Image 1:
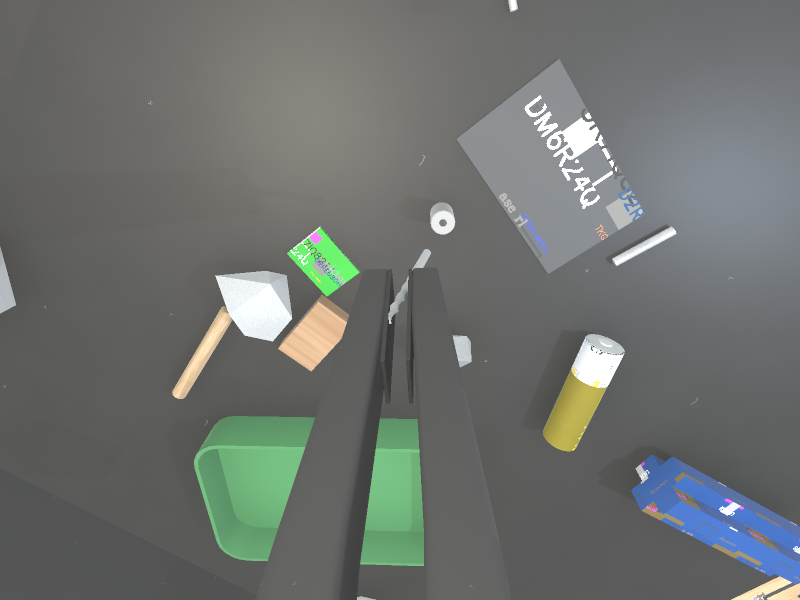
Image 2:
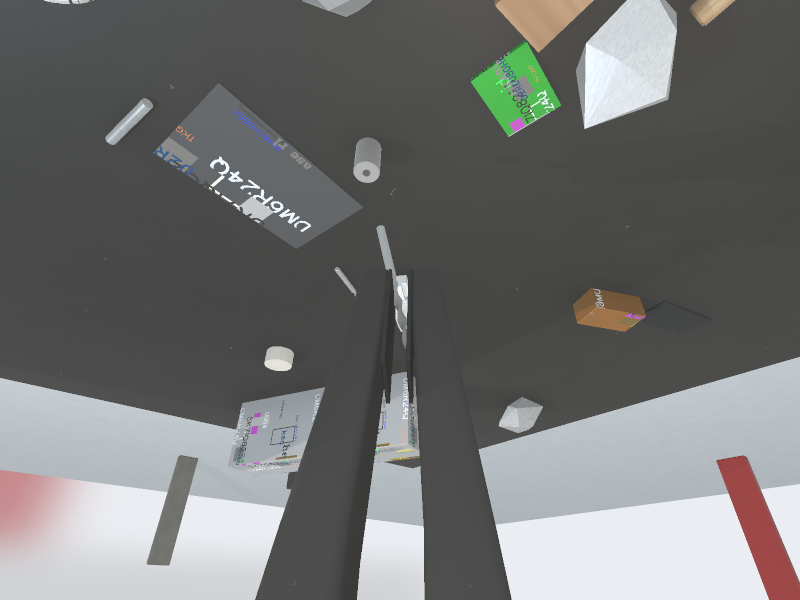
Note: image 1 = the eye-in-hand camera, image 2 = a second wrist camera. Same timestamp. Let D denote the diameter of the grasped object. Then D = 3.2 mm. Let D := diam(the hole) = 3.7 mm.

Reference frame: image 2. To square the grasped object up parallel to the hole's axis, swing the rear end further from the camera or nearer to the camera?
further
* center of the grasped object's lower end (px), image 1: (427, 252)
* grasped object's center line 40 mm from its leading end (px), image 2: (400, 311)

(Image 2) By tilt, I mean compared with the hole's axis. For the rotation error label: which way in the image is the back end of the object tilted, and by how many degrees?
Right, 11.8°

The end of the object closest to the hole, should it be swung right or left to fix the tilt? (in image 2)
It should be swung right.
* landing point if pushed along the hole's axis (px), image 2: (383, 168)

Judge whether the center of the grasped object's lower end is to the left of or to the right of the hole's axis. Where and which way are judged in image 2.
right

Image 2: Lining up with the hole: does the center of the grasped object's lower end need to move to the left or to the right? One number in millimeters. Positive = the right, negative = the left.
-7.4

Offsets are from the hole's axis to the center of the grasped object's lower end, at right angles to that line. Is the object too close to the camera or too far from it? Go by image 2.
Too close

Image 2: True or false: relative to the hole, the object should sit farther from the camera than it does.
True
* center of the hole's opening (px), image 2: (366, 173)
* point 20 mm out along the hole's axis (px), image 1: (444, 235)
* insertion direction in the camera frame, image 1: [0.04, -0.43, 0.90]
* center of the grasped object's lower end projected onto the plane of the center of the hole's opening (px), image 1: (426, 227)
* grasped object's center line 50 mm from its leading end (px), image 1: (394, 309)
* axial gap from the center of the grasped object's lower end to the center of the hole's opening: 35.1 mm

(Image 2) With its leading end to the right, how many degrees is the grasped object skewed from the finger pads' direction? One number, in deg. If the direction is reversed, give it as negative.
-12.1
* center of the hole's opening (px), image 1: (443, 222)
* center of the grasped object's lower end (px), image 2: (380, 227)
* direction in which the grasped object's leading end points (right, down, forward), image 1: [0.25, -0.44, 0.86]

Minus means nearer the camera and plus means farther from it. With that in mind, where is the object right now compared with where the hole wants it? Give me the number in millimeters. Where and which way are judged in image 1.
+1.5 mm

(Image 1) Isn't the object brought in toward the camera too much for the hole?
No
